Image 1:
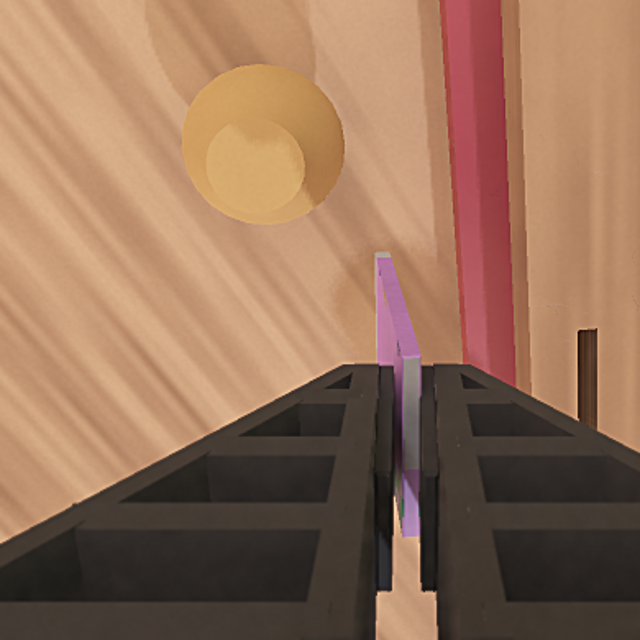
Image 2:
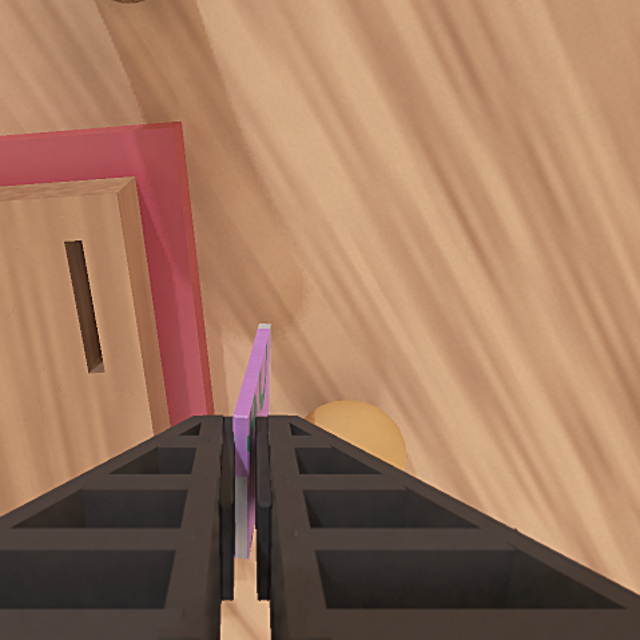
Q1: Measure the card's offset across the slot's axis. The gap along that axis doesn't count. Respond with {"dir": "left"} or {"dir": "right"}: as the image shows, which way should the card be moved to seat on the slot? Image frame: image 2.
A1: {"dir": "left"}

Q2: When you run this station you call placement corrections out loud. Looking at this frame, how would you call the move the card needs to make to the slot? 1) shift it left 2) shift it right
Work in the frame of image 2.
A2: 1

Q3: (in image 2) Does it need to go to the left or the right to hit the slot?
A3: left

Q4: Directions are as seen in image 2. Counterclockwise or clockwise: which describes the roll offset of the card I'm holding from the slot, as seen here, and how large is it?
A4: Clockwise, 5°.

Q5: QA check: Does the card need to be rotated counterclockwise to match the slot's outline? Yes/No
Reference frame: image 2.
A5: Yes

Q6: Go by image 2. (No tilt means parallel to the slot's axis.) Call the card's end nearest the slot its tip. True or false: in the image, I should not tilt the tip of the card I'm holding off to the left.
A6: False

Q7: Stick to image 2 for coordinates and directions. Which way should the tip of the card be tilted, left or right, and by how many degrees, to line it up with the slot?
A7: Left, 4 degrees

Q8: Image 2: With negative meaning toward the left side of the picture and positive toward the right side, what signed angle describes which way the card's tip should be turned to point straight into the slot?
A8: -4°

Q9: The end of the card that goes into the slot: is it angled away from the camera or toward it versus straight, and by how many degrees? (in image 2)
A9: Toward the camera, 2°

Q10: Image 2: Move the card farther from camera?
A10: No
